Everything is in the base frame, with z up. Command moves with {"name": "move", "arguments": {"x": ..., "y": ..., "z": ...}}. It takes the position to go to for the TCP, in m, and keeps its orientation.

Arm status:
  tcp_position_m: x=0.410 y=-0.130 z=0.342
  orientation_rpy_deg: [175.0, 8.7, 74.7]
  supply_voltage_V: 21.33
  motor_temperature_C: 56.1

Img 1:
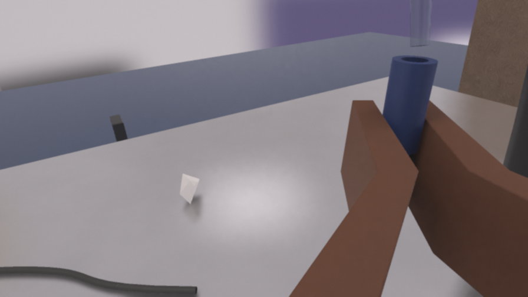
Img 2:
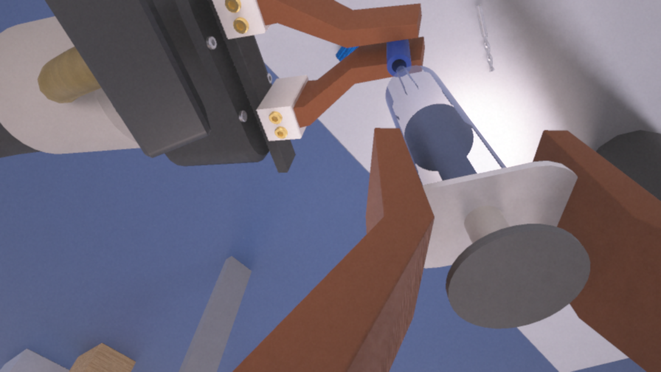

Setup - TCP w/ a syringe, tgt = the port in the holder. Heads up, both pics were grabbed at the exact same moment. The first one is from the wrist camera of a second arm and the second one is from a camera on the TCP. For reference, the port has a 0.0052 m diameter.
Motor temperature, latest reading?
56.1 C
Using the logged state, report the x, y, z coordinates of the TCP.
x=0.410 y=-0.130 z=0.342
